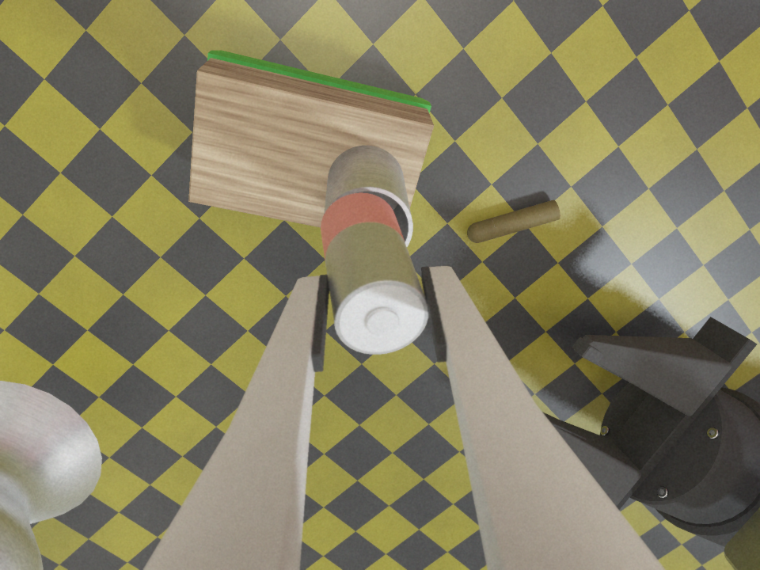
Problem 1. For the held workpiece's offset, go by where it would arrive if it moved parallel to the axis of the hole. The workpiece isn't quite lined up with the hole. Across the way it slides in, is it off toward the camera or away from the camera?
toward
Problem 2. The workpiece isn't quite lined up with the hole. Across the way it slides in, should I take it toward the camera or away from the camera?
away
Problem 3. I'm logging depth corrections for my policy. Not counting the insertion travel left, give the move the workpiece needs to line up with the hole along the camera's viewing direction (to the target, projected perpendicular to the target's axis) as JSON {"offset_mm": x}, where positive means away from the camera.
{"offset_mm": 2.0}
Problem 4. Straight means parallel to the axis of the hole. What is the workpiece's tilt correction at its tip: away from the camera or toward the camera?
The tip needs 4° away from the camera.
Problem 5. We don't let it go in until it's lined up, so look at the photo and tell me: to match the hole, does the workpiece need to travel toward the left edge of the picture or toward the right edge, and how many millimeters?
Toward the right edge, 3.1 mm
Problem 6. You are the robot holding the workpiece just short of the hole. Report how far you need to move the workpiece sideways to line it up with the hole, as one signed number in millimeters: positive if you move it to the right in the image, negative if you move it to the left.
+3.1 mm
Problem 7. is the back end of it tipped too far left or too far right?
right
